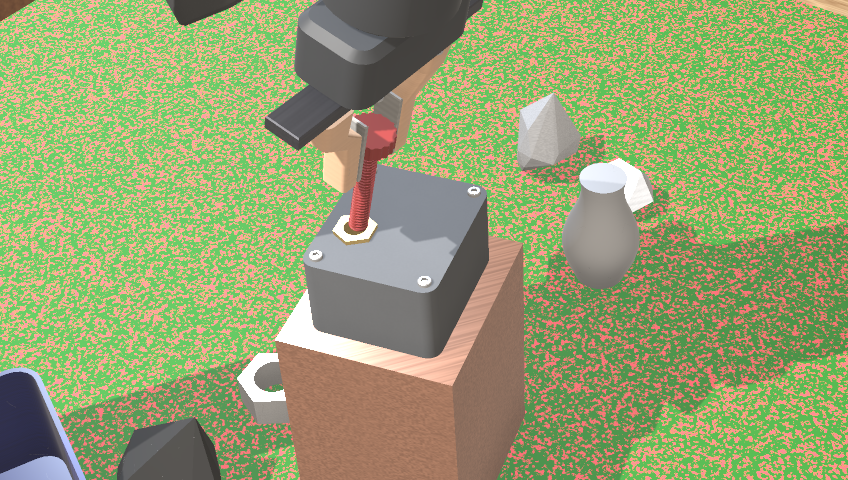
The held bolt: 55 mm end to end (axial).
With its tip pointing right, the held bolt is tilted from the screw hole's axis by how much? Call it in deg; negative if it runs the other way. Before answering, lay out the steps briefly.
Tip at x=358, y=224
50 mm back along its center line: x=370, y=139
If it were straight, that would be at x=346, y=127
The difference has a component of 22.0 px right
At about 2.64 px/mm, that's 22.0 / 2.64 = 8.3 mm
Its top leans asin(8.3 / 50) = 10° that way, so its tip points left
=> -10
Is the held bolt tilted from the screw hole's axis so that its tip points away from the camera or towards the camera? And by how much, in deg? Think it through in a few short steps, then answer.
If it were straight, the held bolt would be seen about 48° from end-on
It's seen about 40° from end-on
Its top leans 48 - 40 = 8° towards the camera, so its tip points away from the camera
=> away, 8°
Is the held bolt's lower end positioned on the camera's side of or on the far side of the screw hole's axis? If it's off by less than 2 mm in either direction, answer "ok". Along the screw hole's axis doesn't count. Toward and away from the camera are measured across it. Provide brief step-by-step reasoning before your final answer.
Tip at x=358, y=224, screw hole at x=355, y=227
Gap along the axis ≈ 1.0 mm
Pushed straight in, it lands at x=358, y=226
Its miss has a component of 0.3 px away from the camera
Scale that way ≈ 1.65 px/mm
Offset = 0.3 / 1.65 = 0.2 mm
=> ok
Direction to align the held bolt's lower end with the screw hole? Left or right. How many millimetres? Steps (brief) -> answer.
Tip at x=358, y=224, screw hole at x=355, y=227
Gap along the axis ≈ 1.0 mm
Pushed straight in, it lands at x=358, y=226
Its miss has a component of 3.3 px right
Scale that way ≈ 2.48 px/mm
Offset = 3.3 / 2.48 = 1.3 mm
=> left, 1.3 mm
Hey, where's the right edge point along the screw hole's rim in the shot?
x=366, y=225
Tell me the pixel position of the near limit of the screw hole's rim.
x=355, y=235
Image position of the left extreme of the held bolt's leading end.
x=348, y=224
